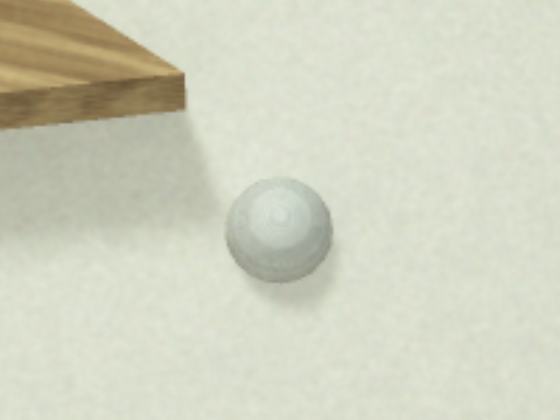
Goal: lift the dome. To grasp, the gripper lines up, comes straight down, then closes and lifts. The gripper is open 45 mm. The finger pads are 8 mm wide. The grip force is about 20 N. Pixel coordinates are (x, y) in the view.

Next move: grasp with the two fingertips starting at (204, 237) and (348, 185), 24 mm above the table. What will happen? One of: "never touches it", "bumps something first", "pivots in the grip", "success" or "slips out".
never touches it
